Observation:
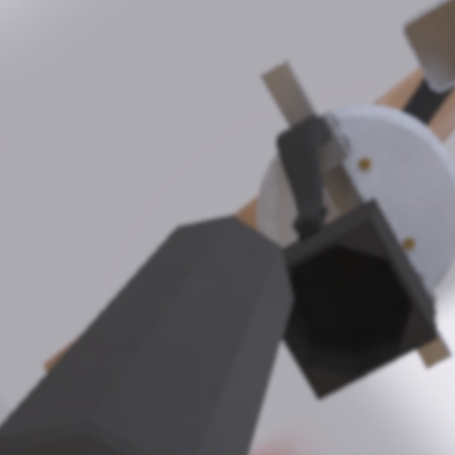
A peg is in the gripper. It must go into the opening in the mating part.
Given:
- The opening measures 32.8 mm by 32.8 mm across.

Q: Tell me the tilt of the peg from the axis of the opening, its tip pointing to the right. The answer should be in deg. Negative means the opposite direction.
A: -1
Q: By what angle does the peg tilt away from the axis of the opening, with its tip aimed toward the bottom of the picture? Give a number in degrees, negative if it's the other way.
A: -1
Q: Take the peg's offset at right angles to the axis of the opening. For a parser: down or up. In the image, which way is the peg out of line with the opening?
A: up
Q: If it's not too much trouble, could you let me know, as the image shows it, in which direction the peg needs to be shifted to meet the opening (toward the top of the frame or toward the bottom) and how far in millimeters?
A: Toward the bottom of the frame, 9.8 mm
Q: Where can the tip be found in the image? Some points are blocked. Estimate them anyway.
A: (222, 284)
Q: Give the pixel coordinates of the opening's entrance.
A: (343, 312)
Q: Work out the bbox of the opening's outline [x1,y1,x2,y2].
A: [277, 246, 410, 375]
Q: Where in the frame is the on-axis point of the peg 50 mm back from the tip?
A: (189, 344)
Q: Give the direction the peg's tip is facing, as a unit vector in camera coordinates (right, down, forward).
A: [-0.01, -0.32, 0.95]
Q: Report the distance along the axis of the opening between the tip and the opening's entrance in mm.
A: Hard to tell when looking along the axis: about 0 to 23 mm. A side view would help.
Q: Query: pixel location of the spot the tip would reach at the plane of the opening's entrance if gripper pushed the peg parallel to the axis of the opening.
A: (229, 273)
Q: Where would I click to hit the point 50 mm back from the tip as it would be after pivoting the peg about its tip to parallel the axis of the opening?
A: (182, 341)
